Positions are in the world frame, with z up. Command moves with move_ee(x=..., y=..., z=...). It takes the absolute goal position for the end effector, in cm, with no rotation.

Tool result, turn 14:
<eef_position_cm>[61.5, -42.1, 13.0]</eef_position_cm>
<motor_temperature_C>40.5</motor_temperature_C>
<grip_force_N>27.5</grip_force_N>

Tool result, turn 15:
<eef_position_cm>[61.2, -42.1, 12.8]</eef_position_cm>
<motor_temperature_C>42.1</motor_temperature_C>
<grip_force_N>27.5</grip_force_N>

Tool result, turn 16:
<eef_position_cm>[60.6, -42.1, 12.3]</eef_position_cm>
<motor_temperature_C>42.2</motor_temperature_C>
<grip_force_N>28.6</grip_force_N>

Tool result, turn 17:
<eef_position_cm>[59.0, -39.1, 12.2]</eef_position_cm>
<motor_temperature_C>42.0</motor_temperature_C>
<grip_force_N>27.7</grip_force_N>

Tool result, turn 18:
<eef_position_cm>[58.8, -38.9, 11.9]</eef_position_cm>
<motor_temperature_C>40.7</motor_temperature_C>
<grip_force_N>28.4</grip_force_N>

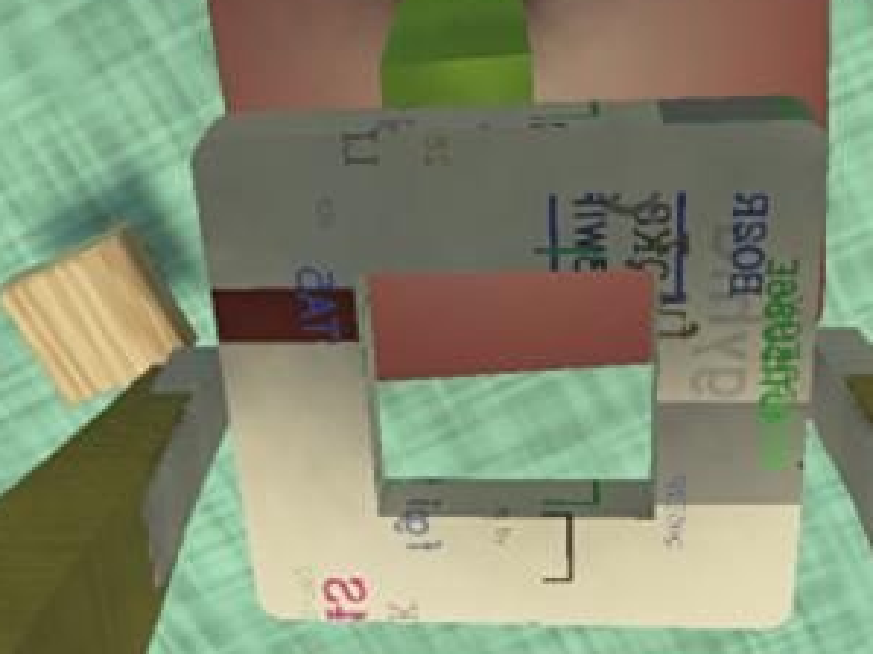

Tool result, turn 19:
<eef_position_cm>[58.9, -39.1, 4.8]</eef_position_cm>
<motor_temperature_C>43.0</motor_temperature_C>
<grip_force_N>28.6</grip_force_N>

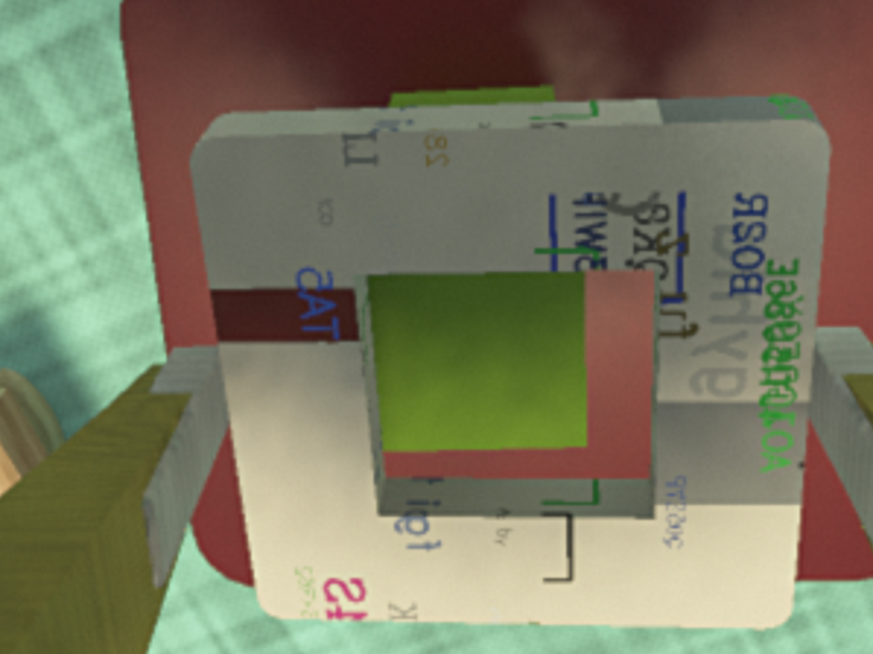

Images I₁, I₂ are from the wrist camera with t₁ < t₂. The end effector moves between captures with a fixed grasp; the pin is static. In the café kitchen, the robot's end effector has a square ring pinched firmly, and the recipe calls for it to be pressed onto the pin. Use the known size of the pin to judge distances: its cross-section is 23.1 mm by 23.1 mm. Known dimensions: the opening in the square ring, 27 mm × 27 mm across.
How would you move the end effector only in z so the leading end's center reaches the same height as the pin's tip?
move_ee(x=58.9, y=-39.1, z=4.4)
